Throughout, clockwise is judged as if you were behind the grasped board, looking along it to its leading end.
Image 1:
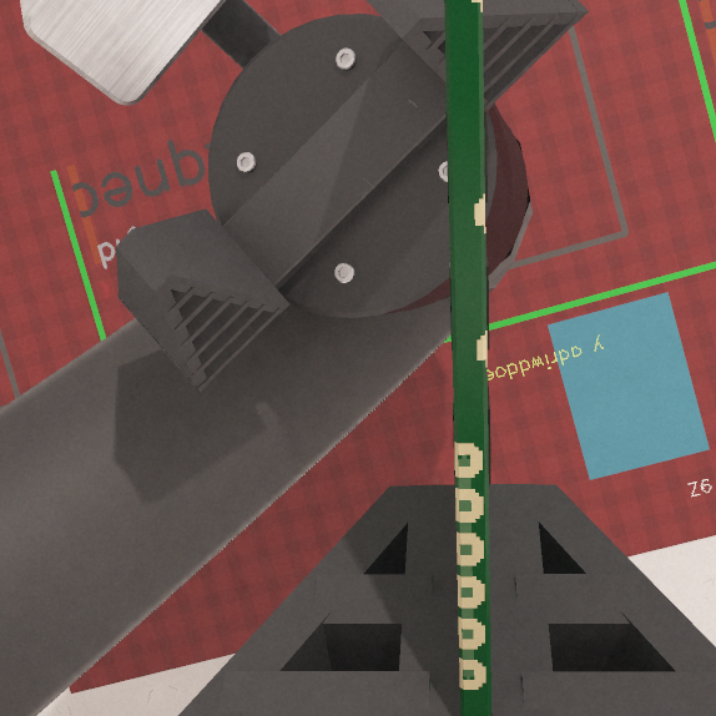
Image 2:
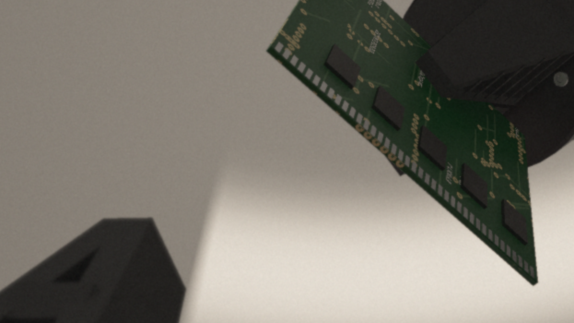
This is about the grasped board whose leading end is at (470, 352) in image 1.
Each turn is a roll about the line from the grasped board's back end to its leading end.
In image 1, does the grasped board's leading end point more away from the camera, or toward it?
away
